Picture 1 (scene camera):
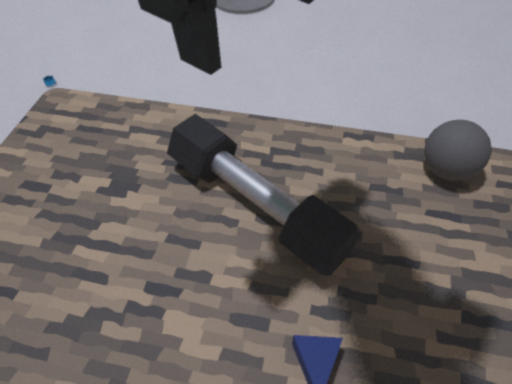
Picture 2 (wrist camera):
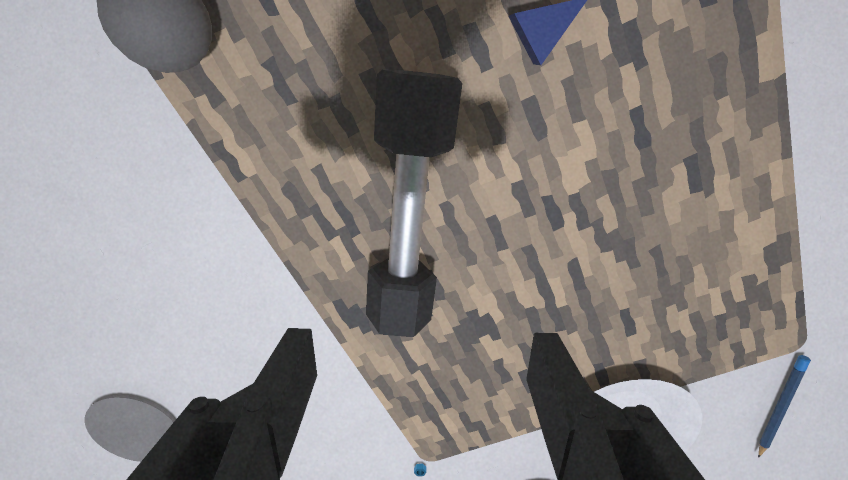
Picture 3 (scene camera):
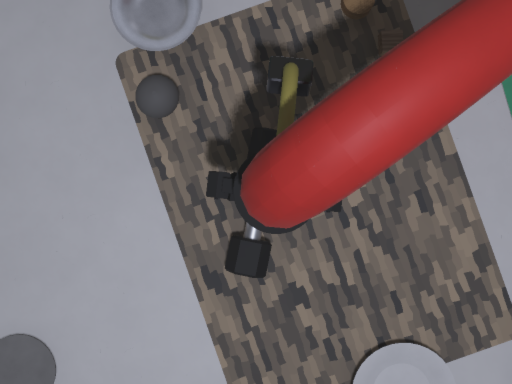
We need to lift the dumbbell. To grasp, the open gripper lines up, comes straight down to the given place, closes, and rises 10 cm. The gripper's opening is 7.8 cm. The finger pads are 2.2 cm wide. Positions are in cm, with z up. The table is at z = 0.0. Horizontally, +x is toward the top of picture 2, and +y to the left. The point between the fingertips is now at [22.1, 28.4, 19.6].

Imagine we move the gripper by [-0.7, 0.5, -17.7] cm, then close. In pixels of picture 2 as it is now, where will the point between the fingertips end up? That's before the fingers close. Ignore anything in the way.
[418, 204]

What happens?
It's held firmly, and lifts cleanly.
